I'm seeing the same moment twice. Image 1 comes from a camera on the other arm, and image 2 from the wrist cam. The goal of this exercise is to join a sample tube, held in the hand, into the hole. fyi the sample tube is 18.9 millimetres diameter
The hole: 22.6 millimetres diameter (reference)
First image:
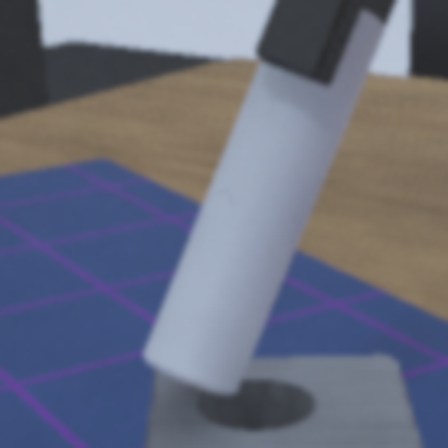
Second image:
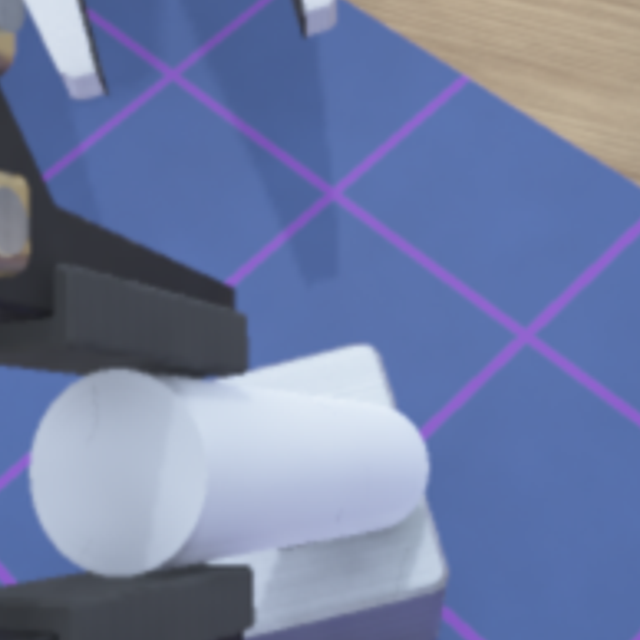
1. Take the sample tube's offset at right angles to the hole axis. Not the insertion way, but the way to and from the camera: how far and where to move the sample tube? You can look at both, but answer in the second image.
1.2 mm farther from the camera
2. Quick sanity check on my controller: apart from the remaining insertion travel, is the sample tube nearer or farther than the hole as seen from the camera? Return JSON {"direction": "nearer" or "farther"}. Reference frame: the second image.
{"direction": "nearer"}
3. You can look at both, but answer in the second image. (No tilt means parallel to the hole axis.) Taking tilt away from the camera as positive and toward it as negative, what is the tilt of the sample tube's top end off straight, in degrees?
-22°
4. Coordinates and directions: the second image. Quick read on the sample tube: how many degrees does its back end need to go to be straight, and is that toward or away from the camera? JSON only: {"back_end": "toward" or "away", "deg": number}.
{"back_end": "away", "deg": 22}
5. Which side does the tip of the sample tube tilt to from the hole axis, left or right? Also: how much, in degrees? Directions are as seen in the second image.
Right, 21 degrees
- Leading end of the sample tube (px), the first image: (188, 377)
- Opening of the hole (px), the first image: (256, 403)
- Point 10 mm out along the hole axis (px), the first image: (255, 355)
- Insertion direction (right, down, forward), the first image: [0.02, 0.89, 0.46]
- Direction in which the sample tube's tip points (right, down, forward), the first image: [-0.38, 0.91, 0.15]
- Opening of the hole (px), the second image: (282, 480)
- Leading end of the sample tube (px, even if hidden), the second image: (368, 466)
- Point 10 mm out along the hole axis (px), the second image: (277, 454)
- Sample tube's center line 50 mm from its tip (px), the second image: (221, 470)
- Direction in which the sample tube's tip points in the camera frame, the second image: [0.45, 0.03, 0.89]
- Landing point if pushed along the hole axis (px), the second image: (368, 478)
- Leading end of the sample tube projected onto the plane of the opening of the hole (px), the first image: (189, 398)
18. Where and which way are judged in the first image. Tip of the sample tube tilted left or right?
Left
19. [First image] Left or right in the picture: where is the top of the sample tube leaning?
Right
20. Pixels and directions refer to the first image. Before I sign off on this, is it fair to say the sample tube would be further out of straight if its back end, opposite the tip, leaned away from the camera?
Yes
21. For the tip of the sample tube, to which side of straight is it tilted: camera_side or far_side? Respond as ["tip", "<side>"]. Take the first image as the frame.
["tip", "camera_side"]
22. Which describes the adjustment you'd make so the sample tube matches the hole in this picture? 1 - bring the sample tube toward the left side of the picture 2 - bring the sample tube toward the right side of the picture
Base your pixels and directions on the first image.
2
